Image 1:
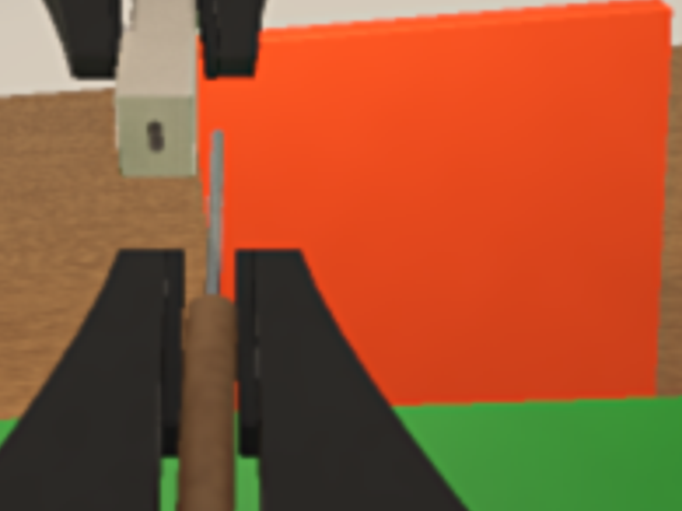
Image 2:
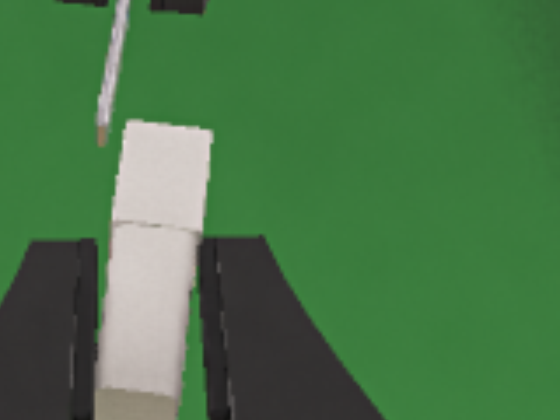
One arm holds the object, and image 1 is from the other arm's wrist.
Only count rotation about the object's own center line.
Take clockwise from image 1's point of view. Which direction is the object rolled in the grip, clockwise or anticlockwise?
Anticlockwise

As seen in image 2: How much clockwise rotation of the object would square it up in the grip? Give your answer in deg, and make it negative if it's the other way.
-4.7
